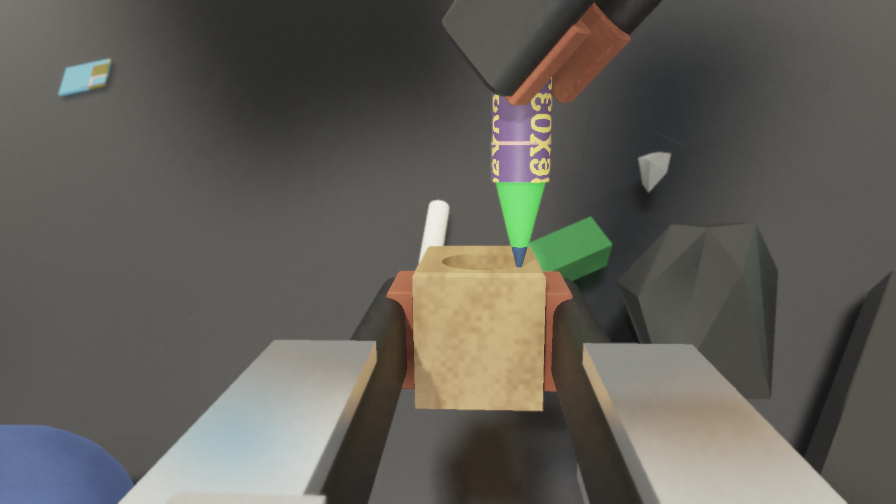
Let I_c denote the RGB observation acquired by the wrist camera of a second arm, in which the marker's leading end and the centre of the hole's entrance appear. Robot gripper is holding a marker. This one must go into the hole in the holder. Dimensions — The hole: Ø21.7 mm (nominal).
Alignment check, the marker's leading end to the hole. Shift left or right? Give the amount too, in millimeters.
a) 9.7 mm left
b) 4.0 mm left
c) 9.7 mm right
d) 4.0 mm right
a
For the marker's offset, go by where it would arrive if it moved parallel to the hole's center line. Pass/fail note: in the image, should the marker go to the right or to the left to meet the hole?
To the left
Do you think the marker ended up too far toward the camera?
Yes
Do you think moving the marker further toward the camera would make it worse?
Yes
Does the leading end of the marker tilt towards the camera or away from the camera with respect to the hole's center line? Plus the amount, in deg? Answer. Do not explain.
0°
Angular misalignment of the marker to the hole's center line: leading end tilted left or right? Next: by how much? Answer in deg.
0°
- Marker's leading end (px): (519, 266)
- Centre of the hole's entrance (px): (481, 261)
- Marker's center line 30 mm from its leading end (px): (521, 146)
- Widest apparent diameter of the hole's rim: 80 px
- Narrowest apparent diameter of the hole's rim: 17 px
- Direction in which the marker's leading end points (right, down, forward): [0.01, 0.98, 0.19]
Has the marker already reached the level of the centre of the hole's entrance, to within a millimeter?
Yes
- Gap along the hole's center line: 0.2 mm
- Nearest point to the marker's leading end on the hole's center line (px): (481, 260)
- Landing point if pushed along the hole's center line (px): (519, 267)
